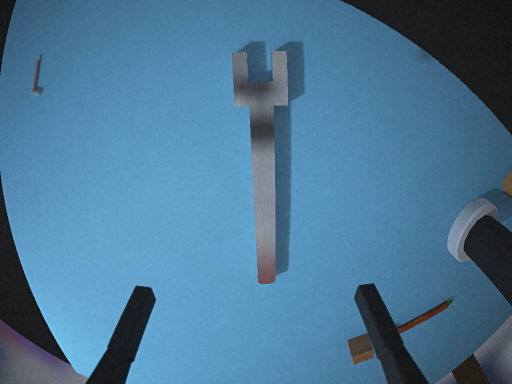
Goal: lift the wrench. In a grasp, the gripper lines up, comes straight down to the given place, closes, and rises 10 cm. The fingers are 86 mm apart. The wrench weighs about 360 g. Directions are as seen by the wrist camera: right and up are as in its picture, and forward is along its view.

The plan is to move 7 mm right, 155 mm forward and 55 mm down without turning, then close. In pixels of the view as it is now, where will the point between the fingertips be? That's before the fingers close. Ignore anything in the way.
(262, 283)

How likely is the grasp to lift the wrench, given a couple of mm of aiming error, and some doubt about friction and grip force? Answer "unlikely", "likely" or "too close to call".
unlikely

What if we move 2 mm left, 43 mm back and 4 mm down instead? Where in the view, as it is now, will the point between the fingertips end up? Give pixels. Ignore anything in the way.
(247, 377)

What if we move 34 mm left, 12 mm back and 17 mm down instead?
(169, 343)

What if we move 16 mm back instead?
(254, 318)

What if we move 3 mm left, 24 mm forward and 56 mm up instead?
(248, 164)

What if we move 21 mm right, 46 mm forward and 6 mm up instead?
(291, 255)

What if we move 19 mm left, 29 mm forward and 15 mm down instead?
(219, 299)

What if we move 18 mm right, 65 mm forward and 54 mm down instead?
(279, 326)
